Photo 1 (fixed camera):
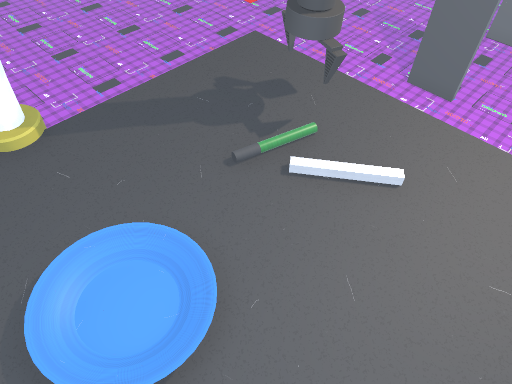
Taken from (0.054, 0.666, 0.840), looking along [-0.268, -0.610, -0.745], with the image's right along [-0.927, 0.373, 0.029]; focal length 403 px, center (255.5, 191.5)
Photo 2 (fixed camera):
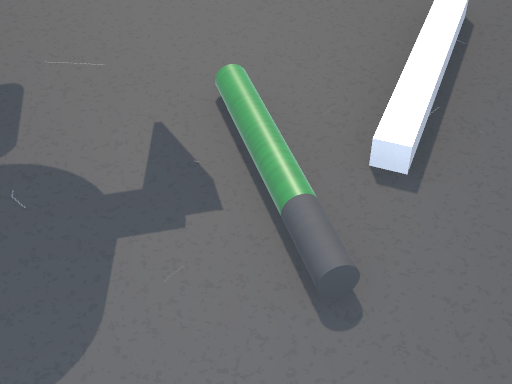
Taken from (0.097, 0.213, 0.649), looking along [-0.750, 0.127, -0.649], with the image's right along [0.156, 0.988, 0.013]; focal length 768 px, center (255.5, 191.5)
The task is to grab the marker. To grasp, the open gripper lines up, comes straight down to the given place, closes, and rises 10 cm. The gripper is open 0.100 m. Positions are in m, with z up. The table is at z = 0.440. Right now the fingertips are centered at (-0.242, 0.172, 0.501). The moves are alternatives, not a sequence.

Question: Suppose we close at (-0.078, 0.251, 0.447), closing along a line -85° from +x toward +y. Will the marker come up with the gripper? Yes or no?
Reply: No

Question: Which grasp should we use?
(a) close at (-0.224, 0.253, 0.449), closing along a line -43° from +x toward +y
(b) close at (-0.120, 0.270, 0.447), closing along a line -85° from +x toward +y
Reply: (b)

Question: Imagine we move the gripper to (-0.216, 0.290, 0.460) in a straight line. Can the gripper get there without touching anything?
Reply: Yes.

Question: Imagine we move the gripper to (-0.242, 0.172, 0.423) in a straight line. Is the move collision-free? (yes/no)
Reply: no
